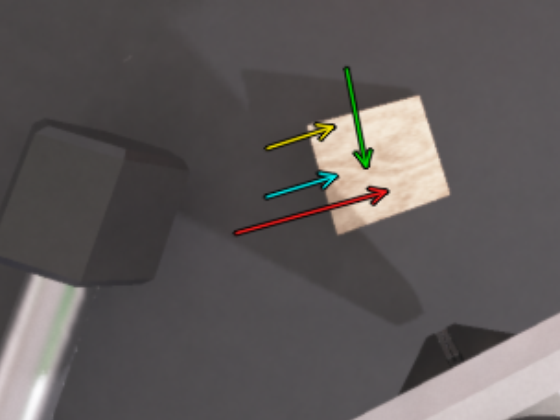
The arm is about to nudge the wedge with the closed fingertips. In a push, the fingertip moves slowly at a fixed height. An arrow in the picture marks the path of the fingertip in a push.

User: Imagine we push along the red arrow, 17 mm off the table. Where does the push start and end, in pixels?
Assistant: From (235, 233) to (385, 191)

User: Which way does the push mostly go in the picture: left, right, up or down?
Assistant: right

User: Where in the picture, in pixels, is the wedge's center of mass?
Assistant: (366, 165)

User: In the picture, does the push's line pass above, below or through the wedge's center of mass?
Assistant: Below it

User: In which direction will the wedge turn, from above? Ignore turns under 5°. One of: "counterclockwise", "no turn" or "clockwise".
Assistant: counterclockwise
